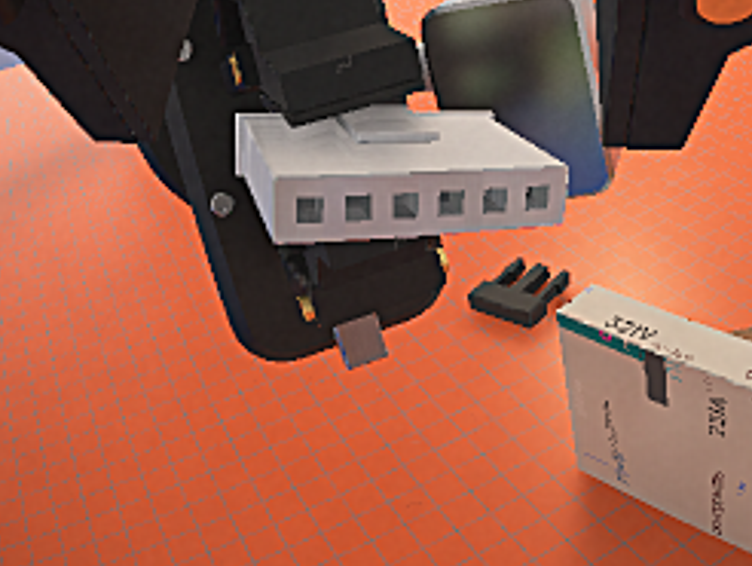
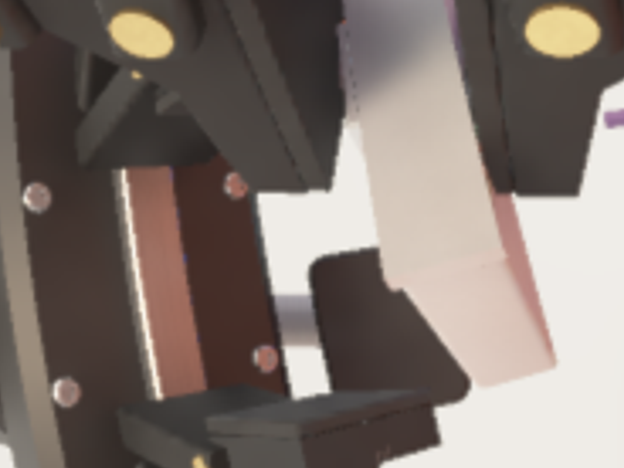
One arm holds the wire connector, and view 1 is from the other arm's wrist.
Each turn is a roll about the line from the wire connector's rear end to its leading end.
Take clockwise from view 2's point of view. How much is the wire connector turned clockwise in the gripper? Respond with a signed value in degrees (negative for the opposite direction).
-15
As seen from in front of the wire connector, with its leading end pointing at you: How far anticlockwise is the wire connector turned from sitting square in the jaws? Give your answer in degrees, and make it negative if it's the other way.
-15
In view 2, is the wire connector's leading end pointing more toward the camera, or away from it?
Away
